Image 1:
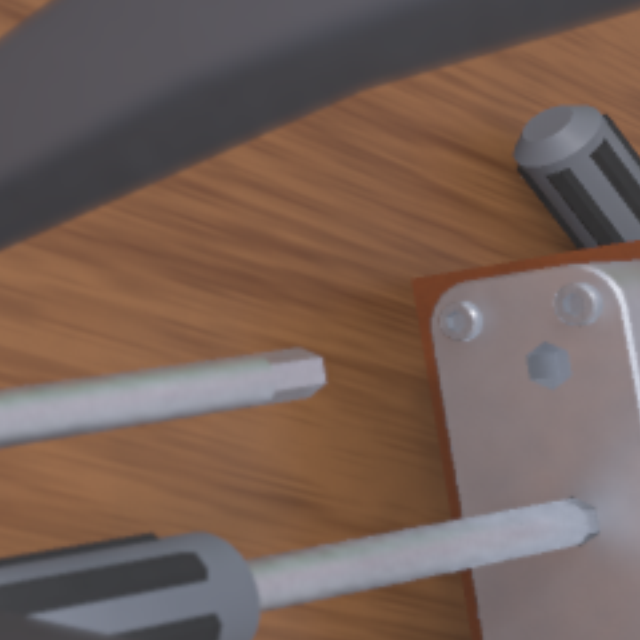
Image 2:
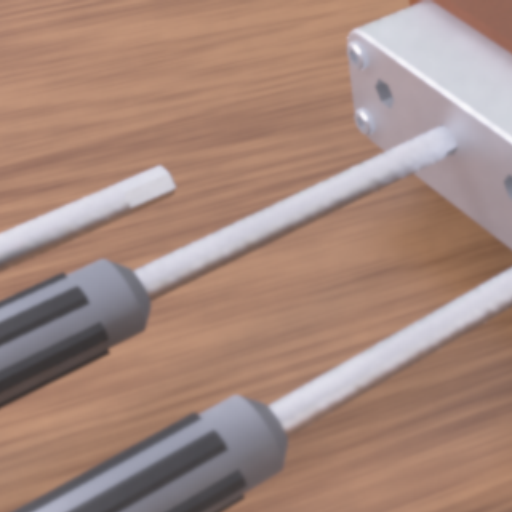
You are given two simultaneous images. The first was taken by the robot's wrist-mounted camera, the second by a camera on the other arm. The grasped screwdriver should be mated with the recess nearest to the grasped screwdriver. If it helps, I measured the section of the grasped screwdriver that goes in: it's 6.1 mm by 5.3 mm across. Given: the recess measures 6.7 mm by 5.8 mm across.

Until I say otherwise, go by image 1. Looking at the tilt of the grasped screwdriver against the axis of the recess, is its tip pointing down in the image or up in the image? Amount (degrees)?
up, 1.7°

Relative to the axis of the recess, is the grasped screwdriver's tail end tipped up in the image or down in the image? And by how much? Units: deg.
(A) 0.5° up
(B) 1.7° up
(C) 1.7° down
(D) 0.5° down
C

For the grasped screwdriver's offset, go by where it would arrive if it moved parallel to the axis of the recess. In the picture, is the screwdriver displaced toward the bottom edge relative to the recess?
No

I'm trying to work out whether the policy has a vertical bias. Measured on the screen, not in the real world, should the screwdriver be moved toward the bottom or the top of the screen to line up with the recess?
Bottom

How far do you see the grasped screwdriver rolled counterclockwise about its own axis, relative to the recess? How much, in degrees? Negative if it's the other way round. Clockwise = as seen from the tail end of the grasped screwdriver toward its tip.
-0.1

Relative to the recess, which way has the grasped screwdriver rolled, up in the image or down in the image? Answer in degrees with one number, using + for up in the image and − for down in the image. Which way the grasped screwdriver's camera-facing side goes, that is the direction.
-0.1

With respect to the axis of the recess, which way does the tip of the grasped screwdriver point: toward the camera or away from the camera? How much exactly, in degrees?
away, 1.5°

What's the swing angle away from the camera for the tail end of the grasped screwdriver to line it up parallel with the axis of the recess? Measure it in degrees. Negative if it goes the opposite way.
1.5
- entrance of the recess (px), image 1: [548, 365]
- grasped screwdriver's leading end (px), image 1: [306, 372]
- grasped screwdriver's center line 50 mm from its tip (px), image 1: [8, 417]
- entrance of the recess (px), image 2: [384, 93]
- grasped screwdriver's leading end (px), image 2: [168, 179]
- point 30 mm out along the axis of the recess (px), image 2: [264, 147]
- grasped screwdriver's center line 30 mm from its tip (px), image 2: [21, 243]
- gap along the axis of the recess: 50 mm
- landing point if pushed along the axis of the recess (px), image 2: [377, 88]
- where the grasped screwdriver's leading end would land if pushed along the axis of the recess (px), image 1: [545, 346]
